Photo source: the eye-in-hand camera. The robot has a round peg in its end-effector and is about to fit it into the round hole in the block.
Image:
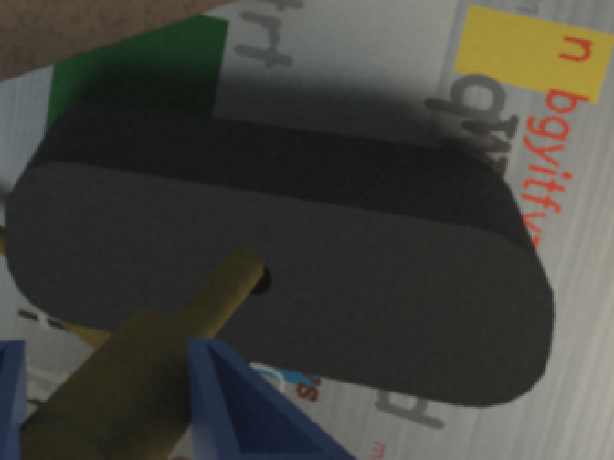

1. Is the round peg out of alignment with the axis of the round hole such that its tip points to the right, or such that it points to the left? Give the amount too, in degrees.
17 degrees right

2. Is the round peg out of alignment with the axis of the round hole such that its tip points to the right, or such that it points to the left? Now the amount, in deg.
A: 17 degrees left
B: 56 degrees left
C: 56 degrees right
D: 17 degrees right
D

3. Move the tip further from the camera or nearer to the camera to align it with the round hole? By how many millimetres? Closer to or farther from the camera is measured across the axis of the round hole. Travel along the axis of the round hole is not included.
19.8 mm further

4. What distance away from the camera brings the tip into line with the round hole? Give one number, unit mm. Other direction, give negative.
19.8

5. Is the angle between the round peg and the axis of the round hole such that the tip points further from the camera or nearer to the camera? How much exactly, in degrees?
6 degrees further

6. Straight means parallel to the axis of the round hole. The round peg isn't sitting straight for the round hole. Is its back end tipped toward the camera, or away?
Toward
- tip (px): (247, 264)
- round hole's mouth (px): (252, 277)
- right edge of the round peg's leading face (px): (263, 271)
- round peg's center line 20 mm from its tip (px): (182, 340)
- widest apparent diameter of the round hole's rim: 40 px
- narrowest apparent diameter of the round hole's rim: 32 px

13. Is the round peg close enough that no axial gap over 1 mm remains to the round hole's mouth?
no
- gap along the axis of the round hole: 26.1 mm
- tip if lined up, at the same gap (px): (240, 398)
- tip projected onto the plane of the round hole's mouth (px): (258, 164)
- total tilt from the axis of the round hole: 18 degrees
